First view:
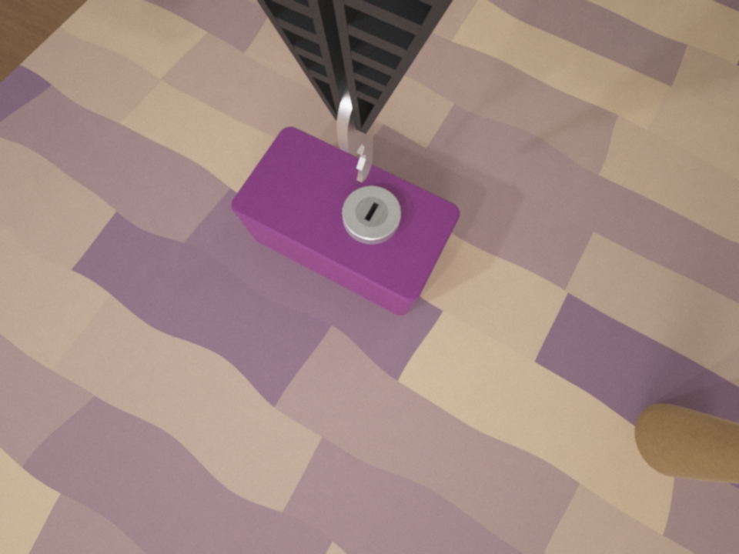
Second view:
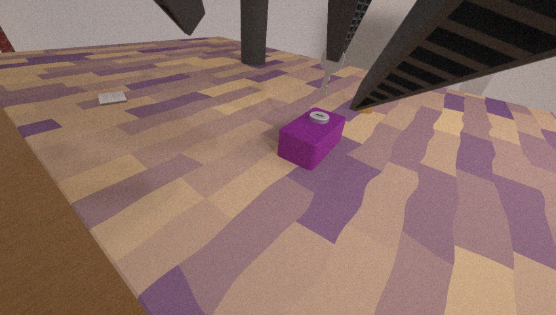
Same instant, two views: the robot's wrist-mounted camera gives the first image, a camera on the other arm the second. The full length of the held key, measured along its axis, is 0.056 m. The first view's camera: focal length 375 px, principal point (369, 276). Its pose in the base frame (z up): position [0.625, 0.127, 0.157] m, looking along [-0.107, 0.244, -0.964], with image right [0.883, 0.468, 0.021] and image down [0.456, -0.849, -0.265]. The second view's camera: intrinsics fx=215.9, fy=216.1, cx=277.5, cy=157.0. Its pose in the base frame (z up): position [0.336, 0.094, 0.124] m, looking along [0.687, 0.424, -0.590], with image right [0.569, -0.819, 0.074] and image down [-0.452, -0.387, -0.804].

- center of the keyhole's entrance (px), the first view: (371, 211)
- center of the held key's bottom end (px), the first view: (364, 175)
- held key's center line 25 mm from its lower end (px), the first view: (364, 138)
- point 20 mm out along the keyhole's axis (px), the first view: (373, 190)
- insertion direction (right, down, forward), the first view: [-0.02, 0.27, 0.96]
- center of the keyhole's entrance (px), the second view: (319, 115)
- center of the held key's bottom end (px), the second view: (322, 95)
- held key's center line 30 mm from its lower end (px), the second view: (329, 71)
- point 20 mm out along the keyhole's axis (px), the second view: (322, 101)
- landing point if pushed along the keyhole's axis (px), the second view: (318, 116)
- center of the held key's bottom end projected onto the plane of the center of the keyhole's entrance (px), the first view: (364, 208)

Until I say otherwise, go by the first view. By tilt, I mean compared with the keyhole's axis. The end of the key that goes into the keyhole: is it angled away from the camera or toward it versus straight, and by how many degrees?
Away from the camera, 4°

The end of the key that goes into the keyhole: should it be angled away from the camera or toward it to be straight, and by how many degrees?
Toward the camera, 4°

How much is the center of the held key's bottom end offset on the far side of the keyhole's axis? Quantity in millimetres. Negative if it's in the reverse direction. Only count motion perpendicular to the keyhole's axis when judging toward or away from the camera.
2

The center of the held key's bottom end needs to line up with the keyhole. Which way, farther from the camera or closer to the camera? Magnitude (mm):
closer, 2 mm

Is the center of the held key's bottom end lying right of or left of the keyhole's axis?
left

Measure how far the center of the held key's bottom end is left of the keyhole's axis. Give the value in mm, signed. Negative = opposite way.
3

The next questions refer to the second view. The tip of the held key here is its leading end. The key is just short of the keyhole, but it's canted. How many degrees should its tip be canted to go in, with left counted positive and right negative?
-4°

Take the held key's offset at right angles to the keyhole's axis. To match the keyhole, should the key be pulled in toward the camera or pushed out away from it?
Pushed out

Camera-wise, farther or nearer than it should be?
Nearer
